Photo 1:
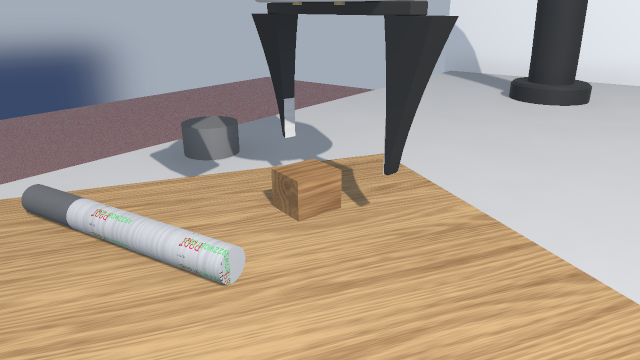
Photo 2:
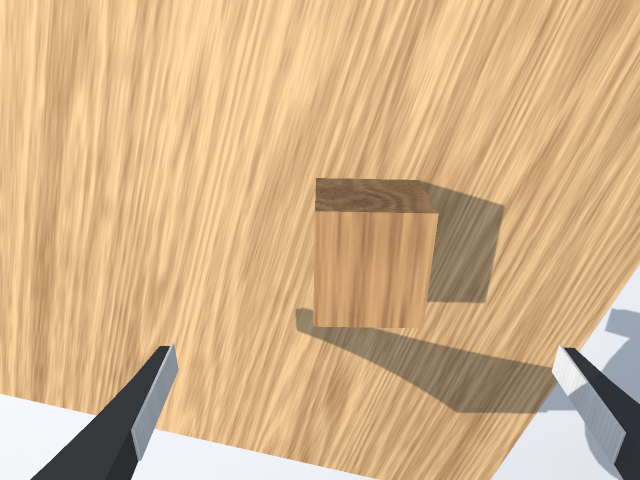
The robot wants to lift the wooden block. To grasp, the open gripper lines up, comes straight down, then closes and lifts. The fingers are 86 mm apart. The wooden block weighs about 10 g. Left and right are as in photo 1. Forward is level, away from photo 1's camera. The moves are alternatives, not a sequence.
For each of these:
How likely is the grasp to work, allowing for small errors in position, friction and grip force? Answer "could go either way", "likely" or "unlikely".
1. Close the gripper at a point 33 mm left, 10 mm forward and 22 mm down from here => likely
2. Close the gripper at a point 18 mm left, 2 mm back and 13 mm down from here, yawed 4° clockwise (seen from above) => likely
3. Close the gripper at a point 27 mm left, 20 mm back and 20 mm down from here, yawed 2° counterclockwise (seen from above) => likely
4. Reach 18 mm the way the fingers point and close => could go either way
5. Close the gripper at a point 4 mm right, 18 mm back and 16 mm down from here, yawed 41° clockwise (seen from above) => unlikely
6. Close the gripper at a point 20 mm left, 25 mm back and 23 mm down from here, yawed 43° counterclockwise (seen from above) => unlikely
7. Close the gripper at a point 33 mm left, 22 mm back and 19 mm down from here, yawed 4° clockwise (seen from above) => unlikely
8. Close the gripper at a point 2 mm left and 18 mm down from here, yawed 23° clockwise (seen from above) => unlikely
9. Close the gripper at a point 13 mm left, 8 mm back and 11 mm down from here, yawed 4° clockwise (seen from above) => likely
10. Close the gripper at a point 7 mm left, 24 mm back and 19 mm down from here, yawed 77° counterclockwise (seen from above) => unlikely
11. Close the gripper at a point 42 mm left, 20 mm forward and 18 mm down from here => unlikely
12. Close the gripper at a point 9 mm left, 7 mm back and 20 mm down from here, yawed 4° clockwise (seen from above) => likely
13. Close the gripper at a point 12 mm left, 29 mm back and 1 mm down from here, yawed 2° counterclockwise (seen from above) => unlikely
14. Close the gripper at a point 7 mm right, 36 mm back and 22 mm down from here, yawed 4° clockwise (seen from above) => unlikely
